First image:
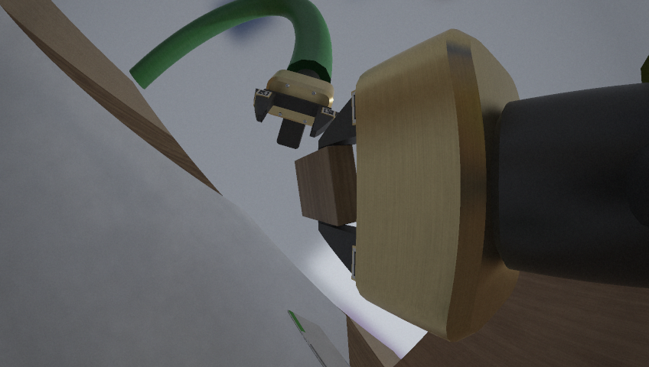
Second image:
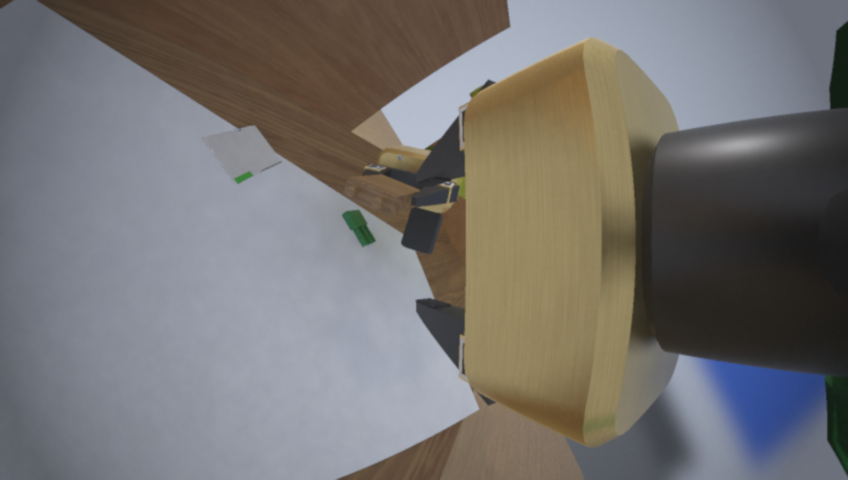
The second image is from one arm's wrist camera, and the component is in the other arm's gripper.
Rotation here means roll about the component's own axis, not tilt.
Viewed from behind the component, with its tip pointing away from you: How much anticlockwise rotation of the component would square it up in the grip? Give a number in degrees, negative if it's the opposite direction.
-8
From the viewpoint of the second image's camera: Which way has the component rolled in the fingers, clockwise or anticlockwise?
clockwise
